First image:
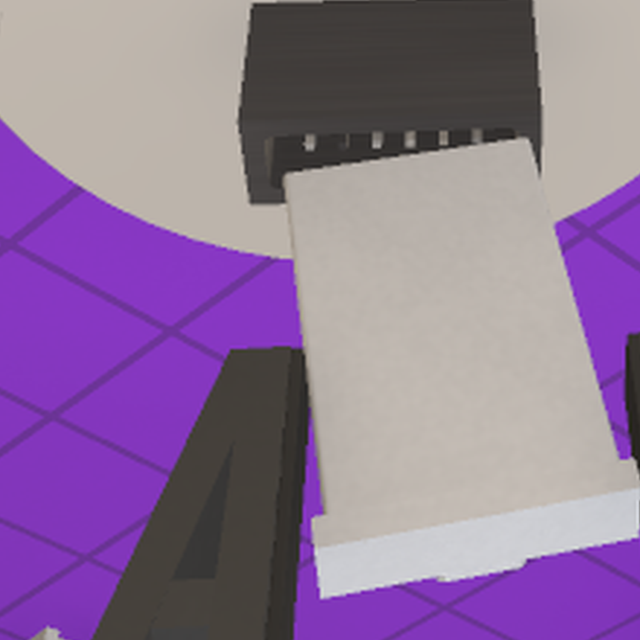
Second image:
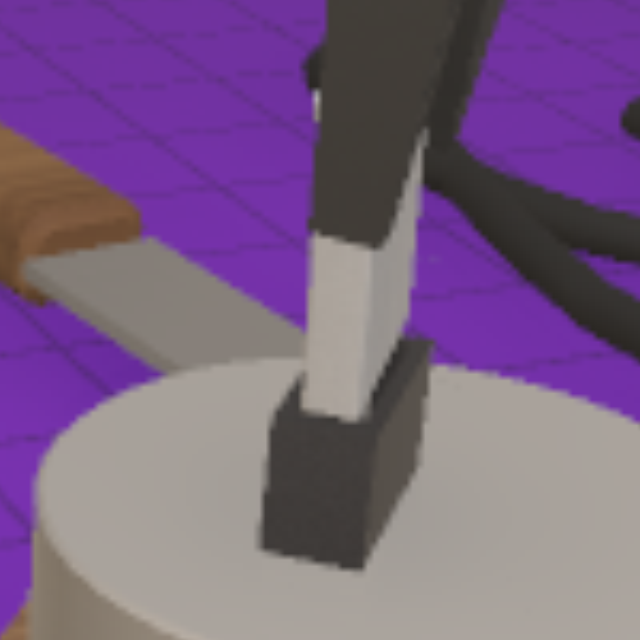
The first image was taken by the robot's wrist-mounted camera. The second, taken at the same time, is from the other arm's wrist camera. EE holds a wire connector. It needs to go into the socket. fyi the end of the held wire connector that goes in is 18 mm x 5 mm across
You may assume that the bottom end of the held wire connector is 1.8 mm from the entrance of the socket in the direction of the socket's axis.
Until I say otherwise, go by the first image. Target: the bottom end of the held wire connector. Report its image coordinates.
(408, 175)
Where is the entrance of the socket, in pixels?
(393, 159)
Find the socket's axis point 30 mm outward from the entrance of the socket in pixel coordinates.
(387, 534)
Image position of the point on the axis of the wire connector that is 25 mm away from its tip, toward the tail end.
(468, 477)
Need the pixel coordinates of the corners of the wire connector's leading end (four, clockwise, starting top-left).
(282, 170), (529, 134), (528, 180), (288, 217)
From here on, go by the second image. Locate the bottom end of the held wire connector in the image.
(356, 363)
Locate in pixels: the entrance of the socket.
(355, 376)
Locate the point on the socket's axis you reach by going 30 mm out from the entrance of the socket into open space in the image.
(395, 41)
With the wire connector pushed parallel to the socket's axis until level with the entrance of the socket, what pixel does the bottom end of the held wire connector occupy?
(353, 382)
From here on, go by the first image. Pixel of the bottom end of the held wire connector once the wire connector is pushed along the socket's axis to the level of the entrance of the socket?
(408, 157)
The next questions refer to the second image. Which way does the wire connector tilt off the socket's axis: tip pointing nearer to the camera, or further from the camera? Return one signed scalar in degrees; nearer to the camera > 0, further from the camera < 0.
-8.5
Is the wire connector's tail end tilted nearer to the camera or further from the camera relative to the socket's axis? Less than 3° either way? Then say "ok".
Nearer
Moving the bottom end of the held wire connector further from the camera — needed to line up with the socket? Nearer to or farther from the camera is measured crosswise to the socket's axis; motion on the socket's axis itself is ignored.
Yes
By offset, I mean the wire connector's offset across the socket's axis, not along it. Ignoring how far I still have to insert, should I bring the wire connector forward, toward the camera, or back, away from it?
I should bring it back.
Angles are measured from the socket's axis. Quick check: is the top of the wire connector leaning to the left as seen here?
Yes.
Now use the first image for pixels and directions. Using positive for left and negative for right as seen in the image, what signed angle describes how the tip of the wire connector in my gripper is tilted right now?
8.7°
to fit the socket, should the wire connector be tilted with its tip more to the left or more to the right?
right
